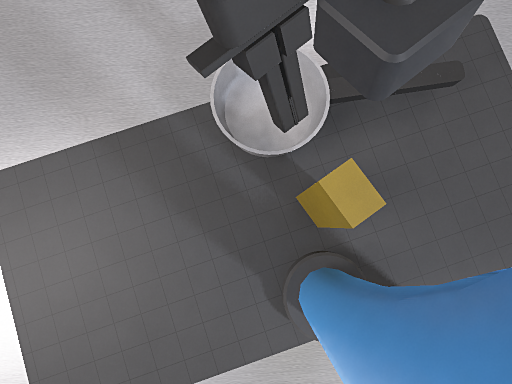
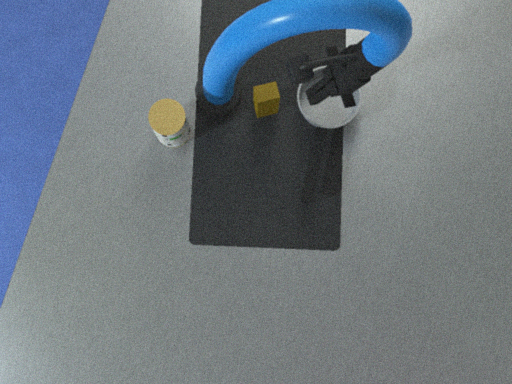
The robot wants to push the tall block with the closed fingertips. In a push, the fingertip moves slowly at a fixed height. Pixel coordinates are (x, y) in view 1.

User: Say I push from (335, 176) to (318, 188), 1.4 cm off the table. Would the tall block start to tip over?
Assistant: No.
